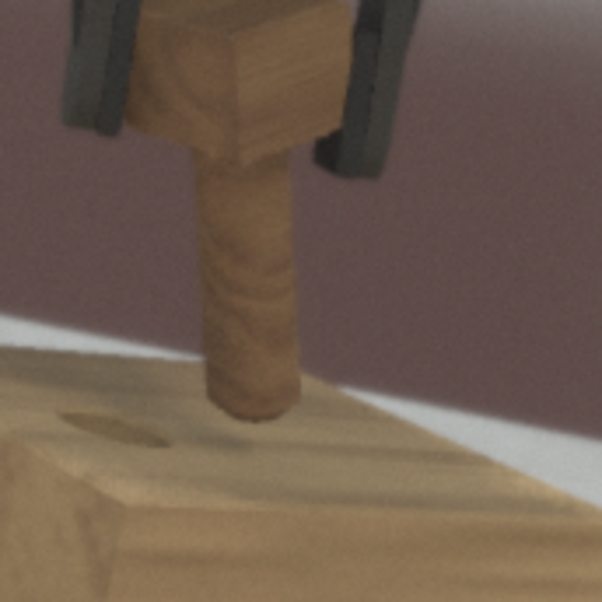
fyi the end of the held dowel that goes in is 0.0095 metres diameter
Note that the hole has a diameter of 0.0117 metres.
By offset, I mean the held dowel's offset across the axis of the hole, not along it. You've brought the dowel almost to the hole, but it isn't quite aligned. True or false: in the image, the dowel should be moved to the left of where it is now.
True
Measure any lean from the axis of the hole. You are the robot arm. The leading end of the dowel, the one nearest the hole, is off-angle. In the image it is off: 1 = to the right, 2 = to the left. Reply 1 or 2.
1
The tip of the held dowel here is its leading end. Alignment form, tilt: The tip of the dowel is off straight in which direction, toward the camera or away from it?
The tip is off straight by 15.3° away from the camera.
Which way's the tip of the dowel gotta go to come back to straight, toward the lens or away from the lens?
Toward
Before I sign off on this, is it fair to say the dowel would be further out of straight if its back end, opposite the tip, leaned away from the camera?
No
